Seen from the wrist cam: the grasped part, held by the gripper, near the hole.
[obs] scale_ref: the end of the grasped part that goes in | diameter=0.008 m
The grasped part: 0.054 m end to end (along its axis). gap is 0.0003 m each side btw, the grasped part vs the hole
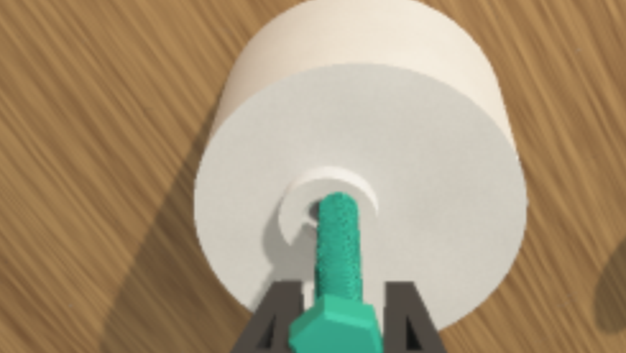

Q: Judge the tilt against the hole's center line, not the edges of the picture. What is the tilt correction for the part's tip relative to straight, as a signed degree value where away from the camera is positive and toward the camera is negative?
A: -10°
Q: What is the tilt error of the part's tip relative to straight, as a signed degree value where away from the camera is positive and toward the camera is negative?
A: +10°
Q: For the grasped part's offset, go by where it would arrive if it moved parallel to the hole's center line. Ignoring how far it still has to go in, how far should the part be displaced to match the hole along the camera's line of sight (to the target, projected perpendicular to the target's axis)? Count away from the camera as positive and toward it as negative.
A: +5.3 mm
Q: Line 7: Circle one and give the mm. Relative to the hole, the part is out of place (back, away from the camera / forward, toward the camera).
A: Forward, toward the camera, 5.3 mm
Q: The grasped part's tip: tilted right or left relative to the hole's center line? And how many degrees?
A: left, 1°
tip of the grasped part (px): (338, 210)
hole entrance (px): (328, 221)
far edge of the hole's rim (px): (327, 238)
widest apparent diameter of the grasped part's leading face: 40 px
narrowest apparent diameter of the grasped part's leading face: 37 px
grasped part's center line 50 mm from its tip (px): (338, 340)
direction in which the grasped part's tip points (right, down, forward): [-0.06, -0.35, 0.93]
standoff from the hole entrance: 4.1 mm
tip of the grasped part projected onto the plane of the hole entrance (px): (338, 199)
